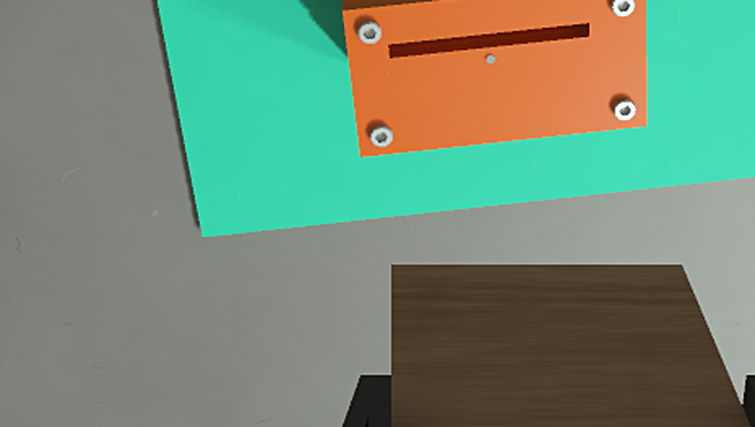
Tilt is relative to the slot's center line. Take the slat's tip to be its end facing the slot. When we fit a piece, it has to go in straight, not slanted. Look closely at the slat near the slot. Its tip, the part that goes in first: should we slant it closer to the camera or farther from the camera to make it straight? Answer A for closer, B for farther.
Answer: A

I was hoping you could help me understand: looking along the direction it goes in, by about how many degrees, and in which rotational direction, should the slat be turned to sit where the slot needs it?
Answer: 5.5° counterclockwise

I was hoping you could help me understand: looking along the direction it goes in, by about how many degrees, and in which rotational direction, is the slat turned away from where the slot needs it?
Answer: 5.5° clockwise

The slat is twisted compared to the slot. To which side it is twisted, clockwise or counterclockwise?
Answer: Clockwise

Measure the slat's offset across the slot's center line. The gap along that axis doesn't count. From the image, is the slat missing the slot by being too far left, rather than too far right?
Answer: Yes

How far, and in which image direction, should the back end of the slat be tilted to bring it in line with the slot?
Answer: 2.5° to the right

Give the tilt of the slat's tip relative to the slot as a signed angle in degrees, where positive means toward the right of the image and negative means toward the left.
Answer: +2.5°

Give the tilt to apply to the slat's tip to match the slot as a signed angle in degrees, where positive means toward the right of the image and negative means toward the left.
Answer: -2.5°
